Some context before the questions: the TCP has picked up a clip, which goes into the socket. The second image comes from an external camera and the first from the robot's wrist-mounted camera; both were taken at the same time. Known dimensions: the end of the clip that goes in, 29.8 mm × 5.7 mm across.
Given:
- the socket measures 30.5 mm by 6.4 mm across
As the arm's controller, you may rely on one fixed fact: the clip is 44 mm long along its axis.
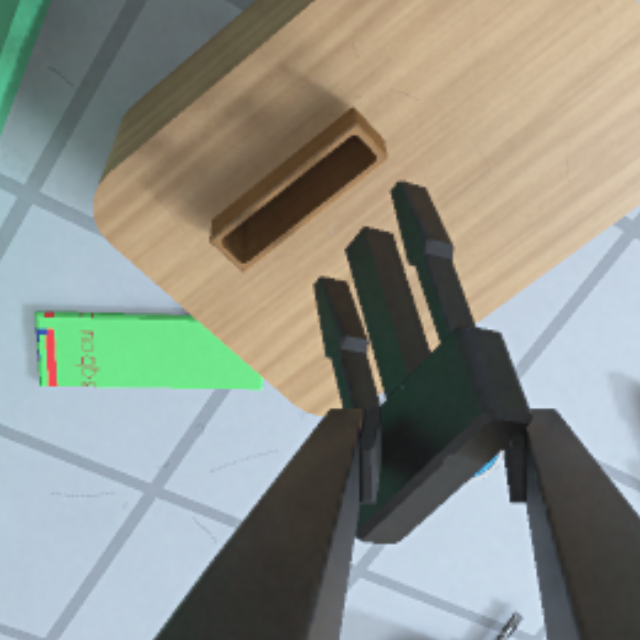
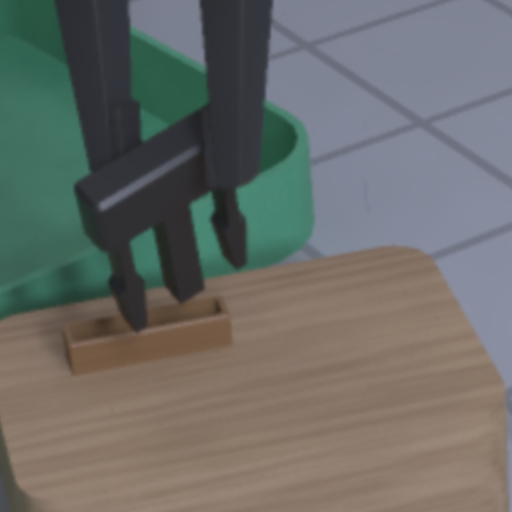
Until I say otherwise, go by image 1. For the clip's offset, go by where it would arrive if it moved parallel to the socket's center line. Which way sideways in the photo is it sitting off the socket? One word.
right
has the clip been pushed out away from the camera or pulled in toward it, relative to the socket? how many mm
pushed out away from the camera, 3 mm
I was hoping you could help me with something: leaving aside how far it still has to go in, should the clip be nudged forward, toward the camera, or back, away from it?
forward
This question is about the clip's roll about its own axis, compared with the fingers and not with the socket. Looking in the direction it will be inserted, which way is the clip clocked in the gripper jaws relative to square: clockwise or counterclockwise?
Clockwise
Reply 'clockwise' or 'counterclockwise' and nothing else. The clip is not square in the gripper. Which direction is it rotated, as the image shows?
clockwise
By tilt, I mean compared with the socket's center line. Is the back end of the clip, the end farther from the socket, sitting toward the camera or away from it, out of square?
Away from it
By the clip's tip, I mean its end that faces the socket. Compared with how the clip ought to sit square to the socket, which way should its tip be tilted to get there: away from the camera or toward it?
Away from the camera
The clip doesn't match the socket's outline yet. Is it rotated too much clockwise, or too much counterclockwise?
It's rotated too much counterclockwise.
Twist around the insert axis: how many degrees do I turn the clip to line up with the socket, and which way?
21°, clockwise
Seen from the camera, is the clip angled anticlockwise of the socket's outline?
Yes
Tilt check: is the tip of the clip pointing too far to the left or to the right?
left
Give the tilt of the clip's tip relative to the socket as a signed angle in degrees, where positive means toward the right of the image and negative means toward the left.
-8°
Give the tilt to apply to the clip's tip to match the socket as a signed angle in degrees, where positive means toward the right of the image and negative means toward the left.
+8°
